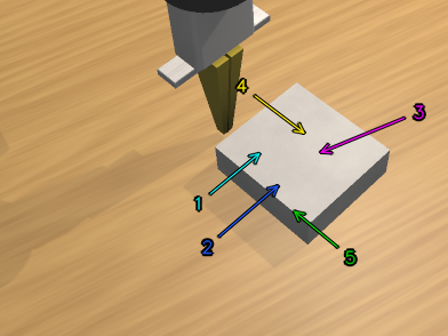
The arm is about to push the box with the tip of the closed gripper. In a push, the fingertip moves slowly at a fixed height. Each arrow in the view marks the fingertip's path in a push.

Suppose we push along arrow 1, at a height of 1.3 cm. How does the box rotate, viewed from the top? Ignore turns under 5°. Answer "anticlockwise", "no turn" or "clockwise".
clockwise
